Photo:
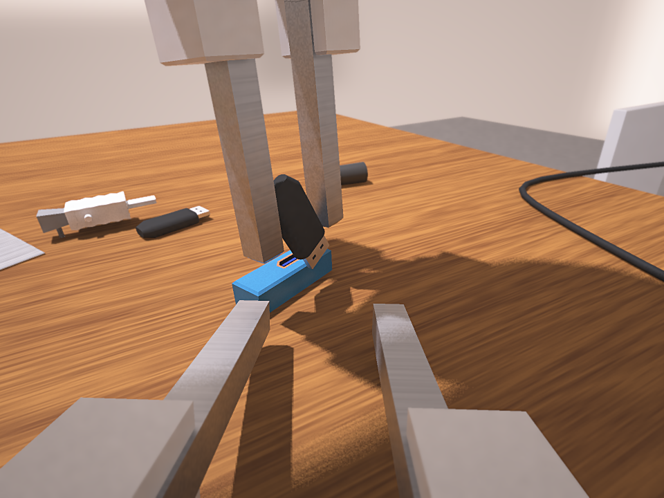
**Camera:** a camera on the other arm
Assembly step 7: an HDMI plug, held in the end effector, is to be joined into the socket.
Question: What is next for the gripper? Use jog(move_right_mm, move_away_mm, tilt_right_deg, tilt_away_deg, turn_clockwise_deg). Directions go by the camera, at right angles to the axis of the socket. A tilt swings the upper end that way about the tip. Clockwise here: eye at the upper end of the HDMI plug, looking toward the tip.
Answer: jog(-12.0, 6.5, 19, 20, 1)

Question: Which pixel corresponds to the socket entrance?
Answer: (291, 259)

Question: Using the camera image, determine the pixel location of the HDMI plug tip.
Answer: (317, 256)

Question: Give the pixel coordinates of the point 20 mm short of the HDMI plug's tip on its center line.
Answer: (300, 227)

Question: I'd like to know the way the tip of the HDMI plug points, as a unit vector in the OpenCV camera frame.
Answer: [0.32, 0.61, 0.73]

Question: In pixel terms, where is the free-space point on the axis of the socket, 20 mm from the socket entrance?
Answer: (287, 219)

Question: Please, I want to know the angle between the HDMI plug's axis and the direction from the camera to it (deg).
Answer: 43.6

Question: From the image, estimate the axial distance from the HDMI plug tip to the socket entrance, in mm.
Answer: 4

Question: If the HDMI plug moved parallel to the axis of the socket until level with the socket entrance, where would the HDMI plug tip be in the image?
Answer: (317, 263)

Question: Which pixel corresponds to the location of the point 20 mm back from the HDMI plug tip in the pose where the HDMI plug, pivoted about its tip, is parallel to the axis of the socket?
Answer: (314, 214)
